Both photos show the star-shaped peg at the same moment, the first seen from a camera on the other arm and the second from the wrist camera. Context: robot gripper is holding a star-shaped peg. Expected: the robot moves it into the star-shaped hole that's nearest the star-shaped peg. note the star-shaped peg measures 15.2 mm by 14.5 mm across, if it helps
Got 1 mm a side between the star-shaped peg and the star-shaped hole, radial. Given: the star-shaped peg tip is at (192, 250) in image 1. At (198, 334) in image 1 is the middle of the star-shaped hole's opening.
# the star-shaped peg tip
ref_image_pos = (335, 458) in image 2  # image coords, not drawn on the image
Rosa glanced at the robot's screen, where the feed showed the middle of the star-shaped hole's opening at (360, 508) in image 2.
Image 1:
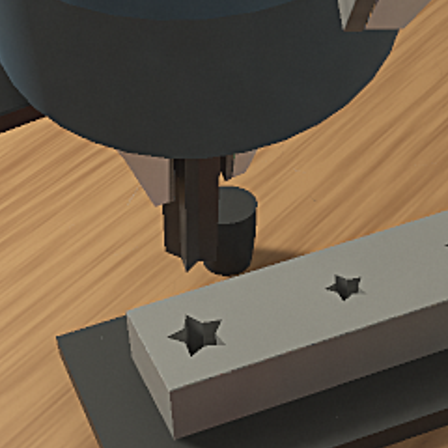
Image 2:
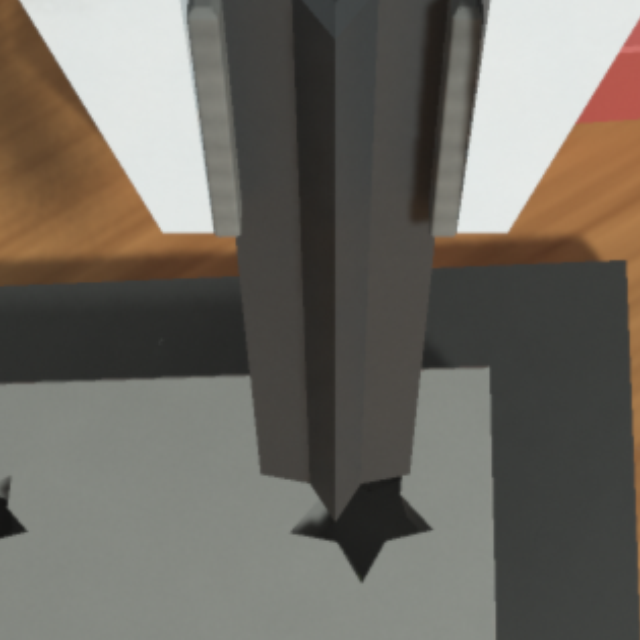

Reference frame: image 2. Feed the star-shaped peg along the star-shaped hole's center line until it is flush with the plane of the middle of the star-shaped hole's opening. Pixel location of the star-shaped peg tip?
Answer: (360, 507)
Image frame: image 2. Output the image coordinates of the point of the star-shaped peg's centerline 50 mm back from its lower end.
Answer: (335, 70)
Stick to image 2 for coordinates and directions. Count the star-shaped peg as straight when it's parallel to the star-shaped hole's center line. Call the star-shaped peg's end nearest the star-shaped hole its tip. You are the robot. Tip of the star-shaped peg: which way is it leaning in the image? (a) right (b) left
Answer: b
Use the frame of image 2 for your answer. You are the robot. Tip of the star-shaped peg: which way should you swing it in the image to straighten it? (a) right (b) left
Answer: a
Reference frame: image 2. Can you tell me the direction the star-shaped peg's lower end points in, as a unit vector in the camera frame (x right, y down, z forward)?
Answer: [0.00, 0.46, 0.89]
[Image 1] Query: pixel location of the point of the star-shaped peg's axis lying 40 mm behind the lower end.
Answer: (191, 174)
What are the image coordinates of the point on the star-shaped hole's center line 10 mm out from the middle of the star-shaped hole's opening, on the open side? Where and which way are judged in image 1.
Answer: (196, 311)
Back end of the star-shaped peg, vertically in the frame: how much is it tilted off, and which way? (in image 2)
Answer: 21°, up
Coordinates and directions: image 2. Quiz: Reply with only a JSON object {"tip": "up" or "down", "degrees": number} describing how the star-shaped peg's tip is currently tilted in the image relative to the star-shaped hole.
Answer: {"tip": "down", "degrees": 21}
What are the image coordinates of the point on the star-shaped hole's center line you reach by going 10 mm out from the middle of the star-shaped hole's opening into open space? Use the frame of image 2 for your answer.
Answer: (354, 496)
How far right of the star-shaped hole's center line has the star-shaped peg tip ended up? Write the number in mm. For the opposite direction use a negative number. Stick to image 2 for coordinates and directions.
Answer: 0
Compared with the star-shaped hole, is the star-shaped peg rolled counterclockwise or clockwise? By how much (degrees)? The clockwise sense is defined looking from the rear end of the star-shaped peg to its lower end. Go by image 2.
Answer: 0 deg
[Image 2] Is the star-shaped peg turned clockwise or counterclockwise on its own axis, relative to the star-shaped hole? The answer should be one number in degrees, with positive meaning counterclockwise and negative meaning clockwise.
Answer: 0
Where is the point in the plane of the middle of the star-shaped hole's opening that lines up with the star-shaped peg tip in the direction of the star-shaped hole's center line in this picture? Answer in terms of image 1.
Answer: (198, 334)
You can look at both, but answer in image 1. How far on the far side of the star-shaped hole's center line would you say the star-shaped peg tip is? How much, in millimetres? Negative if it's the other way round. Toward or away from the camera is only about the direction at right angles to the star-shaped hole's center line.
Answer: 0
